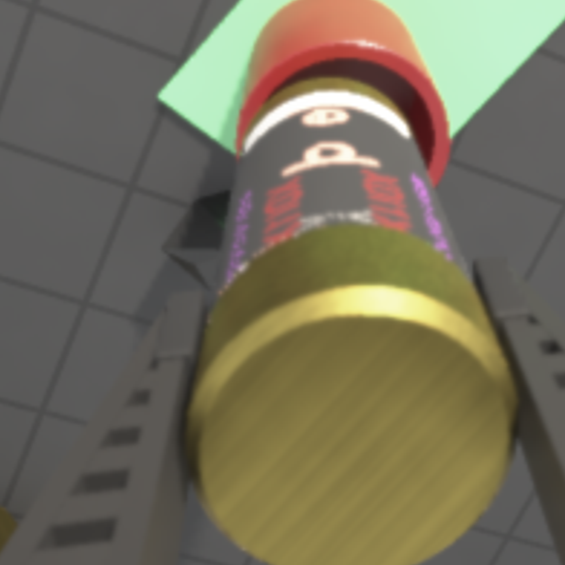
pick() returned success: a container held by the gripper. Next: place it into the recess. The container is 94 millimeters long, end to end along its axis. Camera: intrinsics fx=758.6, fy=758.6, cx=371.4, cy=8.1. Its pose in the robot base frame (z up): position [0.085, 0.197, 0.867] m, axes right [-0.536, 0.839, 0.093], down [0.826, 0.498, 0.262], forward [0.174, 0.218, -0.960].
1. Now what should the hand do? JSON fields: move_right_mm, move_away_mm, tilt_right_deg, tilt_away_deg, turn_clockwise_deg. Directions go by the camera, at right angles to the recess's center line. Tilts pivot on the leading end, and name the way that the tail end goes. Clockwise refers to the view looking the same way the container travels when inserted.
{"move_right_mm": 4.6, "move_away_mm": 0.7, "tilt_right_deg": 0, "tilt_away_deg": 4, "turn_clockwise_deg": 0}
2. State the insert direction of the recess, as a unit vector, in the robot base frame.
[0.00, 0.00, -1.00]
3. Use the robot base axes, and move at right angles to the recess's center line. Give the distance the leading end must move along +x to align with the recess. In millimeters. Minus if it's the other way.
-2.2
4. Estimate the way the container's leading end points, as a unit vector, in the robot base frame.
[0.06, 0.03, -1.00]
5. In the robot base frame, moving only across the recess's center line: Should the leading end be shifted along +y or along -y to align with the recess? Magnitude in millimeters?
4.1 mm +y
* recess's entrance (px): (344, 144)
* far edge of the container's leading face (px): (335, 230)
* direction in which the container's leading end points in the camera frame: [-0.10, -0.20, 0.98]
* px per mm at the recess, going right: 3.9
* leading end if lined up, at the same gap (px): (346, 159)
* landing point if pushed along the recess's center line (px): (326, 143)
